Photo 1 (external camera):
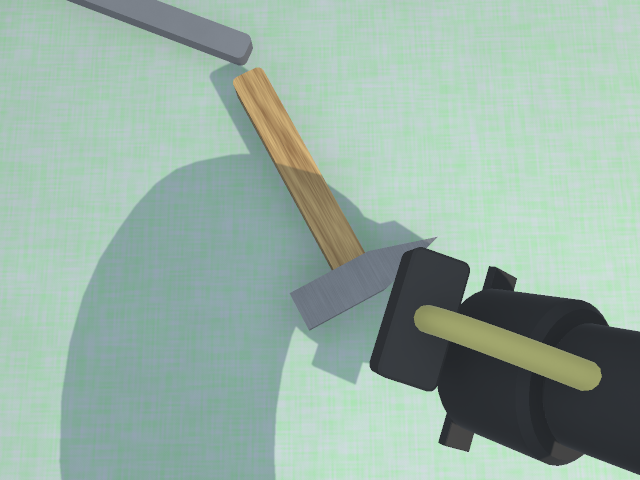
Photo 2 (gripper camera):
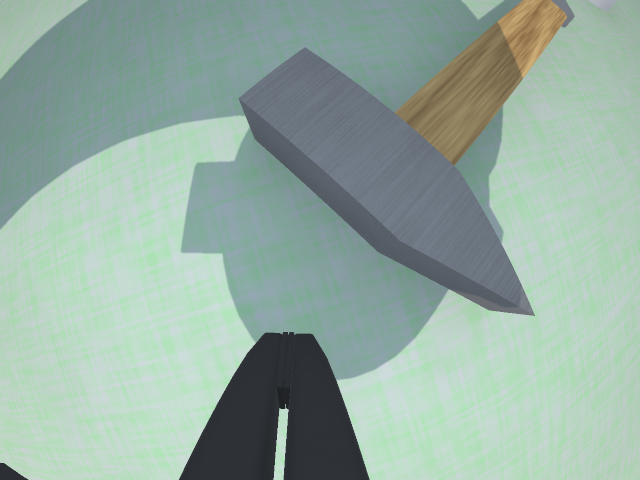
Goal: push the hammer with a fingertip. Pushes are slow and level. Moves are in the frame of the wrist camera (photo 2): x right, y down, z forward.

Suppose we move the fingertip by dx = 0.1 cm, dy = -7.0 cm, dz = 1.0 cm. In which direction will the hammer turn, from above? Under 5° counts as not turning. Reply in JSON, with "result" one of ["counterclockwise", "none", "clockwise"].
{"result": "clockwise"}

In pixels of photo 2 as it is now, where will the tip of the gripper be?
(295, 103)

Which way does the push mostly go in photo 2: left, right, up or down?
up
